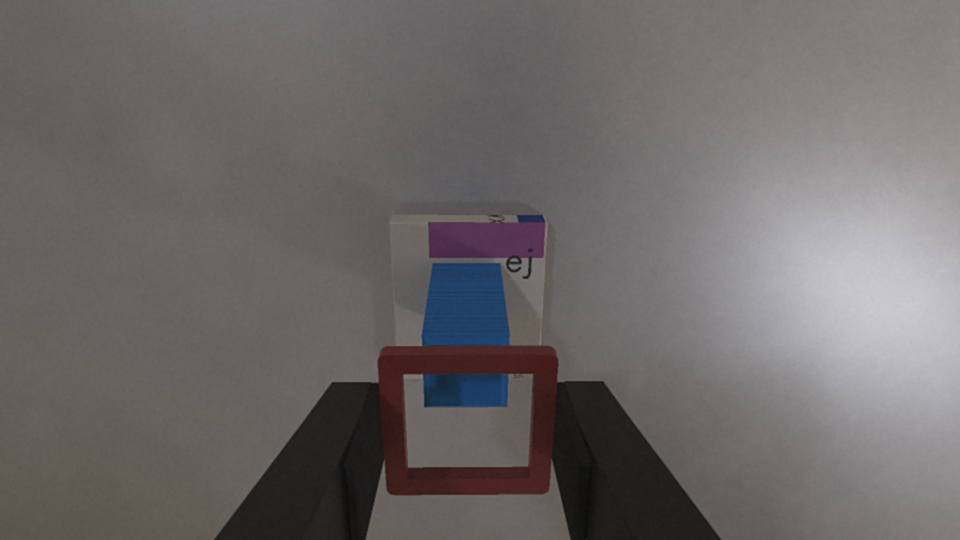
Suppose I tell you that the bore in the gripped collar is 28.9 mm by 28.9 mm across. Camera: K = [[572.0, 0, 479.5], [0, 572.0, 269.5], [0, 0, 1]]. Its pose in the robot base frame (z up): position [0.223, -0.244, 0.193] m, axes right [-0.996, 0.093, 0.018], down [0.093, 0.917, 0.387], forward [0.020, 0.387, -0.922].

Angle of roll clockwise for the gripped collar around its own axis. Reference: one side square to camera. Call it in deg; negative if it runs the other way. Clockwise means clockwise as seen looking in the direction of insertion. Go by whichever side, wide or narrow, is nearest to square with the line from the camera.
0
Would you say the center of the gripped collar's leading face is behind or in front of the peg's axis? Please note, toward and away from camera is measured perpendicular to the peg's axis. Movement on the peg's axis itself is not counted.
in front
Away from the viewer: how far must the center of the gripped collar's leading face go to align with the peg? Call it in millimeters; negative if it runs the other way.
3
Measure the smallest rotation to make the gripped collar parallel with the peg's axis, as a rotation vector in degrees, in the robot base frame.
[0, 0, 0]
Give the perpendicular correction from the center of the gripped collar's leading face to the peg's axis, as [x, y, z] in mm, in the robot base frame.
[0.9, 2.5, 0.0]
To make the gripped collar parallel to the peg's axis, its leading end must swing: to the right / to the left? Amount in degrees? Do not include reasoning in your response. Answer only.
0 deg
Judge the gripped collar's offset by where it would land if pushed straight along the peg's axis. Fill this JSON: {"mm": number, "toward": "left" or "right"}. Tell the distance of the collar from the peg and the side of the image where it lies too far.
{"mm": 1, "toward": "right"}
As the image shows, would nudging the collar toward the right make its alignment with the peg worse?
Yes
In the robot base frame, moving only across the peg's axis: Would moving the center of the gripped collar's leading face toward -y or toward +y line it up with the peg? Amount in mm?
3 mm +y
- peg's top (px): (465, 375)
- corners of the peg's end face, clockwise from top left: (428, 344), (502, 344), (500, 405), (430, 405)
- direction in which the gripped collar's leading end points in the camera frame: [-0.02, -0.39, 0.92]
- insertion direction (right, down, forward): [-0.02, -0.39, 0.92]
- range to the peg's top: 15.5 cm
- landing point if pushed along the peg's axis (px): (468, 367)
